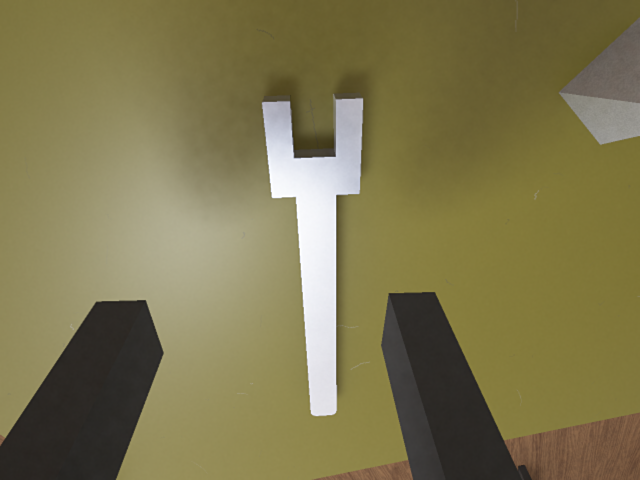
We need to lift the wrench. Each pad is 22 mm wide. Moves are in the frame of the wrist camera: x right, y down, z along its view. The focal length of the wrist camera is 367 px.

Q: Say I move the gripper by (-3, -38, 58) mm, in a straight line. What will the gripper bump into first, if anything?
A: The table

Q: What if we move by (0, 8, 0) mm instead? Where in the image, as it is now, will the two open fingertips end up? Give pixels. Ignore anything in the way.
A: (156, 354) and (384, 346)

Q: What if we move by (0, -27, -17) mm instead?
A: (125, 234) and (395, 228)

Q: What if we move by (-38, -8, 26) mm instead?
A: (82, 289) and (269, 284)
